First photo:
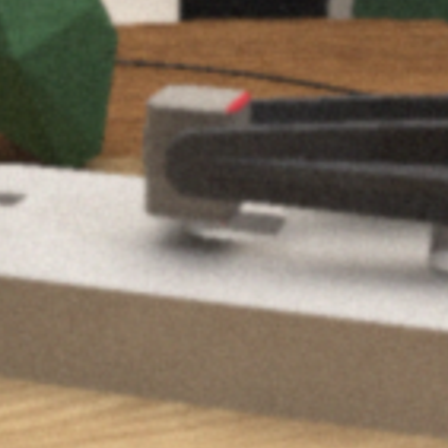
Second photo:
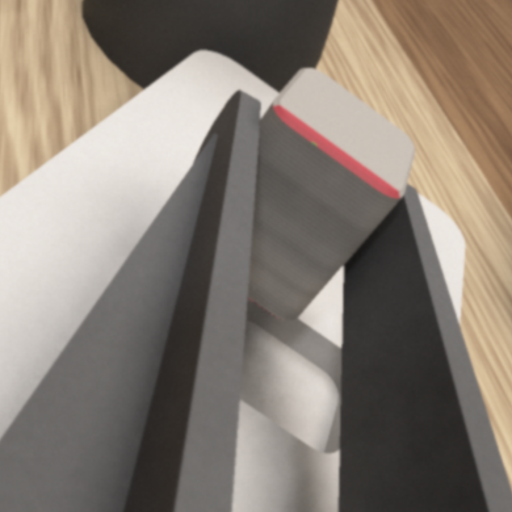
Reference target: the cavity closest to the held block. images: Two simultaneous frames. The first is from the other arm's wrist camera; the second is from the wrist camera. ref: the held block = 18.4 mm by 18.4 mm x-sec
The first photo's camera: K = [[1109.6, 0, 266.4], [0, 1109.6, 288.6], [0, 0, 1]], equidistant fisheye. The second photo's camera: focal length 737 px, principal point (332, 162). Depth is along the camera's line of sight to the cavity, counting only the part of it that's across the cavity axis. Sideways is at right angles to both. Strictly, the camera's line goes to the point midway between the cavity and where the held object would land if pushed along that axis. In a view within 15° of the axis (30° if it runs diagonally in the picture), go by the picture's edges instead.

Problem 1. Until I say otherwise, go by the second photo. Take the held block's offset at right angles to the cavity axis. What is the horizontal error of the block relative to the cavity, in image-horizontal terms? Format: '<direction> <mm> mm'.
left 14.0 mm
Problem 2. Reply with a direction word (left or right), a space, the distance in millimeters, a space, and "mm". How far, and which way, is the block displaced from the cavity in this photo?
left 14.0 mm
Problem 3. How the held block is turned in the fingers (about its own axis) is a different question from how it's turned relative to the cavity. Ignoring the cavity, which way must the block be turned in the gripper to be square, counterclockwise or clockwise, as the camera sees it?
It must be turned counterclockwise in the gripper.
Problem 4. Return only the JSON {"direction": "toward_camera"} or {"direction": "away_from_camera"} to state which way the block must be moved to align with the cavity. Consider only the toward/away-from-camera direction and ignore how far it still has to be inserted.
{"direction": "toward_camera"}
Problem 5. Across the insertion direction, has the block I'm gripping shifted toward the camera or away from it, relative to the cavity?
It has shifted away from the camera.
